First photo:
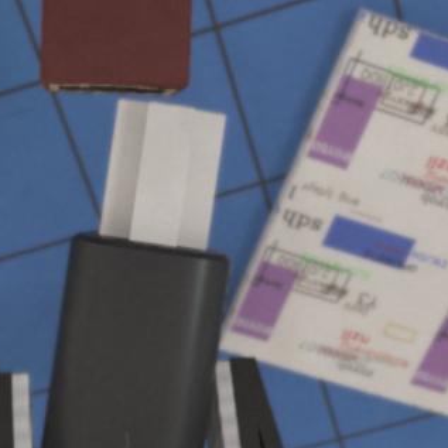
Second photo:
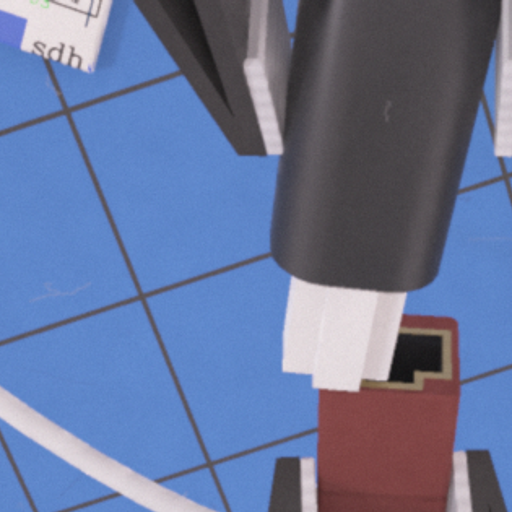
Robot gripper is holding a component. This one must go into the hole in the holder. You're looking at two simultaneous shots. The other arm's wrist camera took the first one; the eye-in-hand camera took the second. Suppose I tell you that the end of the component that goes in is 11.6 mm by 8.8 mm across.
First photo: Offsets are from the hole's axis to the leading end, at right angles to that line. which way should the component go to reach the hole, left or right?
left
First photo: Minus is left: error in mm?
6.8 mm
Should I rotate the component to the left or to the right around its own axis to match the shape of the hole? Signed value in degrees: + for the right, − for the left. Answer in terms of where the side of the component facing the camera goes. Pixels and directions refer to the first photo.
5
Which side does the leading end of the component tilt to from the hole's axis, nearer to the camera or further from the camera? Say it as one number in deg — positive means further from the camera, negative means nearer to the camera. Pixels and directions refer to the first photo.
1
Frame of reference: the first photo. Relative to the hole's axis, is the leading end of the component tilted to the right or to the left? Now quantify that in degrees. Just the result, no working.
6° right
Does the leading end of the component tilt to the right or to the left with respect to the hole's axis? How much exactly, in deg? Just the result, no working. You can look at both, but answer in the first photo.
6° right
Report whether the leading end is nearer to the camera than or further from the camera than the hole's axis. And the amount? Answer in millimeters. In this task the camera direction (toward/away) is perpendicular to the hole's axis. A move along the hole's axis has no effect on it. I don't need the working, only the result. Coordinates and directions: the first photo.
4.0 mm nearer
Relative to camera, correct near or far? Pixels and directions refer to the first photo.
Far
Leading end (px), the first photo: (171, 108)
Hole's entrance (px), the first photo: (112, 89)
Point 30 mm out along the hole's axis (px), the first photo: (103, 351)
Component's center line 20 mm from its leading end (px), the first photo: (145, 287)
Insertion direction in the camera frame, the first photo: [0.03, -1.00, -0.04]
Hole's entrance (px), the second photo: (391, 351)
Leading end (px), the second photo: (334, 358)
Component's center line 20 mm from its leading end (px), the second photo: (361, 210)
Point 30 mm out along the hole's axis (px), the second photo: (408, 119)
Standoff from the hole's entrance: 2.1 mm
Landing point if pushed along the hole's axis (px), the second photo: (333, 372)
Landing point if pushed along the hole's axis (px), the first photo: (172, 89)
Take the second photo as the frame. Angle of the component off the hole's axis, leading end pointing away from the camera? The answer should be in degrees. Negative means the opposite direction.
1
